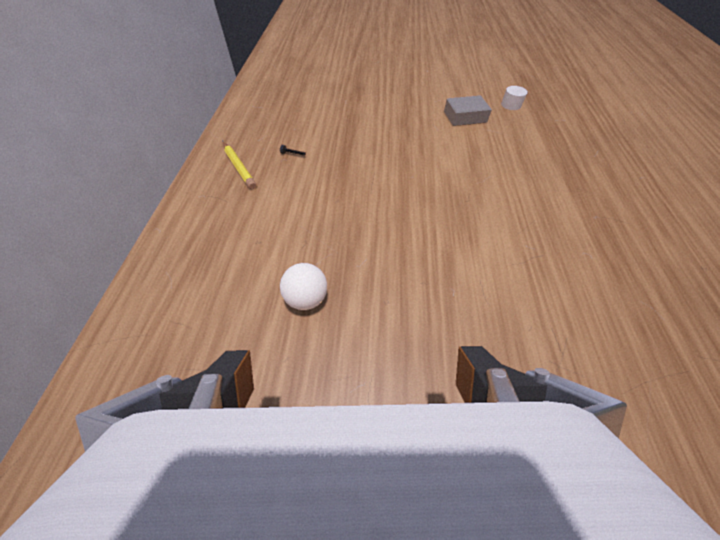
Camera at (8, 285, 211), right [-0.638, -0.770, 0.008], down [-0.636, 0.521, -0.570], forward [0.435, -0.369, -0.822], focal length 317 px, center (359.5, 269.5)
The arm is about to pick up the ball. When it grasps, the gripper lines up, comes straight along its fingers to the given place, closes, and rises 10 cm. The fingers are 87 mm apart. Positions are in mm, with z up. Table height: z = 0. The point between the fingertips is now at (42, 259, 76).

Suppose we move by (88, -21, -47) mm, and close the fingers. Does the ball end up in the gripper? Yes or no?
Yes

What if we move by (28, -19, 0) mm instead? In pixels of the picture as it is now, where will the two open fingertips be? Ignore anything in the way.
(259, 299) and (437, 296)

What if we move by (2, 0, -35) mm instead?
(268, 387) and (436, 383)
